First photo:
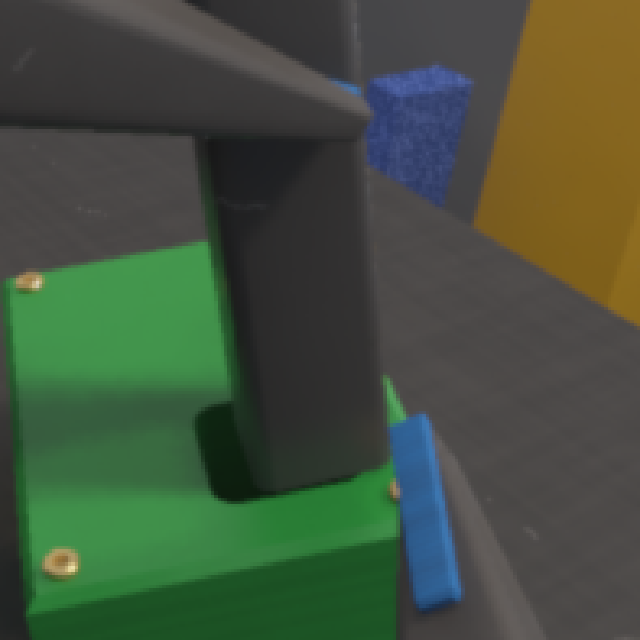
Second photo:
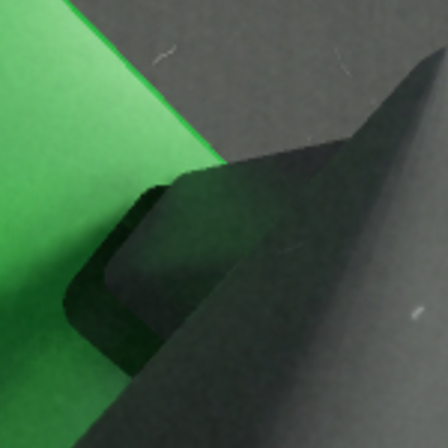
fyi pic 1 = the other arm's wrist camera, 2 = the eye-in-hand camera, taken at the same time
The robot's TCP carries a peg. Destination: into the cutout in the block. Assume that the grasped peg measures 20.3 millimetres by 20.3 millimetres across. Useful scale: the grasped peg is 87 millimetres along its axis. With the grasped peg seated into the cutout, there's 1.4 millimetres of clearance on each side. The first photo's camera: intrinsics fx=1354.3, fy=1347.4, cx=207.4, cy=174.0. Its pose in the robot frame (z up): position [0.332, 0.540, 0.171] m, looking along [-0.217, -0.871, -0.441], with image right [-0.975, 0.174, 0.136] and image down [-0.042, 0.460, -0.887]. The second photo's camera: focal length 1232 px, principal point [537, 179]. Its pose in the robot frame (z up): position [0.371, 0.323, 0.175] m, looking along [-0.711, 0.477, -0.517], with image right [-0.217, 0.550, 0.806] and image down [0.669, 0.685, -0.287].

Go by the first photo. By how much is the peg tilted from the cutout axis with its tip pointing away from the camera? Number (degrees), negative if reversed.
0
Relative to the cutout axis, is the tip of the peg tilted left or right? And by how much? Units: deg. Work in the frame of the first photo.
right, 1°
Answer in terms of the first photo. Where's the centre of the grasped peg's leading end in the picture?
[310, 436]
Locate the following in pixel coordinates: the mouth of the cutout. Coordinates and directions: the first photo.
[277, 441]
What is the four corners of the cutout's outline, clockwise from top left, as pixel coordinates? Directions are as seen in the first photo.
[188, 409], [332, 380], [374, 476], [214, 509]
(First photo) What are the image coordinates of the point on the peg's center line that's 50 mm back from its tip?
[276, 141]
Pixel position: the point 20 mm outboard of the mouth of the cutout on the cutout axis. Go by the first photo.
[264, 333]
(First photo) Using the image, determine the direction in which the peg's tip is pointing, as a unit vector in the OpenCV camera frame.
[0.13, 0.87, 0.48]
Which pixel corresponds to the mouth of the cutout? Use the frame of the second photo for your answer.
[170, 295]
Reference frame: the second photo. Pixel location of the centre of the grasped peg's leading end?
[197, 269]
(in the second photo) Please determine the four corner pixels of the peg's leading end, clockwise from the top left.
[188, 162], [287, 261], [205, 377], [94, 278]
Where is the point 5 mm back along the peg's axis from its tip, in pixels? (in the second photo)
[217, 267]
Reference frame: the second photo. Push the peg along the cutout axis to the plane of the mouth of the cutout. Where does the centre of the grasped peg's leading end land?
[195, 269]
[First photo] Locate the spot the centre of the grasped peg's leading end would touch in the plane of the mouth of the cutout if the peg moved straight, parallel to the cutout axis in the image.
[310, 437]
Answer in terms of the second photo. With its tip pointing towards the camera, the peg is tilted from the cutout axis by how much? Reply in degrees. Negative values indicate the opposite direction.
-1
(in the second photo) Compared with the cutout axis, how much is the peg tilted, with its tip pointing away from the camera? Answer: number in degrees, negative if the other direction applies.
1
